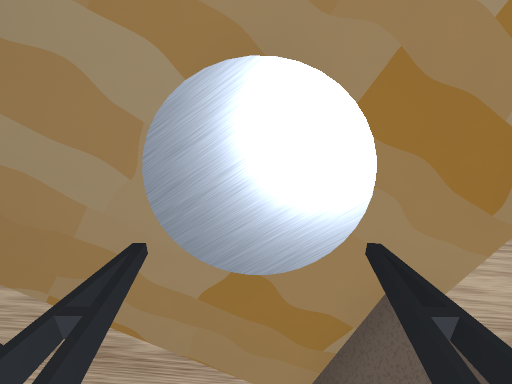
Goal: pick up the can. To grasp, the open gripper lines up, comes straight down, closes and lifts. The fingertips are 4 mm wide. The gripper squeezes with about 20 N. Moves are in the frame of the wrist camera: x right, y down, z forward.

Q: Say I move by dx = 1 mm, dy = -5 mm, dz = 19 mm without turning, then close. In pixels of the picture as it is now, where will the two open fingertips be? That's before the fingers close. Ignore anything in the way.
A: [167, 225] and [348, 225]

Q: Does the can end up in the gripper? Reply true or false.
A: false

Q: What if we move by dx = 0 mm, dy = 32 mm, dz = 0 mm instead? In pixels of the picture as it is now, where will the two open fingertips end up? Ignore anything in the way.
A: [147, 347] and [366, 348]

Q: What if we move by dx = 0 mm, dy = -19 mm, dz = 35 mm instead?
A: [177, 190] and [335, 190]
